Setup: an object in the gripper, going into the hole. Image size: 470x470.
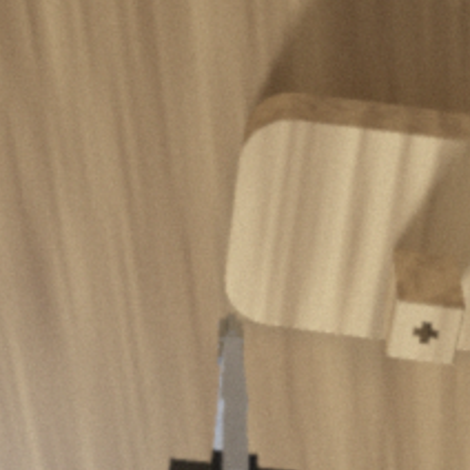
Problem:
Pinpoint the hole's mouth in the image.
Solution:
(425, 333)
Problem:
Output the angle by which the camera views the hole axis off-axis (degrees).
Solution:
32.5°
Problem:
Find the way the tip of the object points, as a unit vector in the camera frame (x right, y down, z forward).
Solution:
[0.00, -0.31, 0.95]
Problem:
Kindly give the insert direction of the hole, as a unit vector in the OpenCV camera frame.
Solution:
[0.07, -0.43, 0.90]
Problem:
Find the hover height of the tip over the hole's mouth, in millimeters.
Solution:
12 mm
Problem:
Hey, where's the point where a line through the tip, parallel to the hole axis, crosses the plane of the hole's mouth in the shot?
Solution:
(235, 284)
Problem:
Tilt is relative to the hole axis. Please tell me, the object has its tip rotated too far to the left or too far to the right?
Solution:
Too far to the left.
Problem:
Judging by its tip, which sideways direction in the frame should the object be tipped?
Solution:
Right
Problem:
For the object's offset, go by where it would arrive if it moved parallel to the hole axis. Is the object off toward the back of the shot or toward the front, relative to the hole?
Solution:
Toward the front
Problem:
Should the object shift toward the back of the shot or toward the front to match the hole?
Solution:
Toward the back
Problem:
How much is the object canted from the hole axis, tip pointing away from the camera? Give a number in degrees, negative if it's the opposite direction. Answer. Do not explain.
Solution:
7.4
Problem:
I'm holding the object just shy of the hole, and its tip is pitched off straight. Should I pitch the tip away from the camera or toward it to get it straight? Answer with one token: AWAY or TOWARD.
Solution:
TOWARD
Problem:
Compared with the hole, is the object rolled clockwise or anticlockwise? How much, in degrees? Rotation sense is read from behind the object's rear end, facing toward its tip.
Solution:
clockwise, 0.4°
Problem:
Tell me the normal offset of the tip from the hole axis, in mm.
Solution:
33 mm
